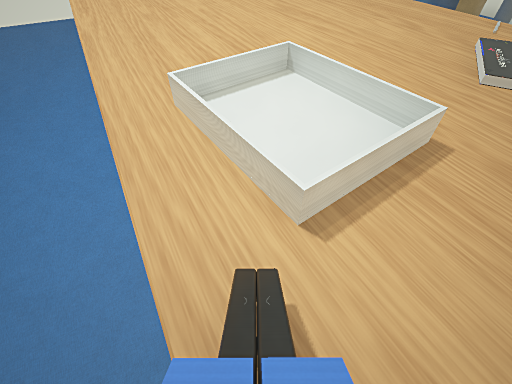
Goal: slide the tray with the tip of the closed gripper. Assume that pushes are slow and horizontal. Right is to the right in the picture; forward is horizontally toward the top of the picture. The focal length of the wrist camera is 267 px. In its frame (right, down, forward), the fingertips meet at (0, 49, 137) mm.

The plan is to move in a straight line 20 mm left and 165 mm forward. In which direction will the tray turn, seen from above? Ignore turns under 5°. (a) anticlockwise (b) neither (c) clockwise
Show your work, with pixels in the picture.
The push goes from (256, 286) to (235, 115).
In the picture, it goes mostly up.
The center of mass is at (291, 113). Projected to the push's height, it's at (291, 108).
The push's line passes left of the center of mass.
Pushing up, left of the center of mass, turns it clockwise.
Answer: c

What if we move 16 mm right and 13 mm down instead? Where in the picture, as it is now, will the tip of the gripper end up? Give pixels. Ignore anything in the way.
(285, 297)
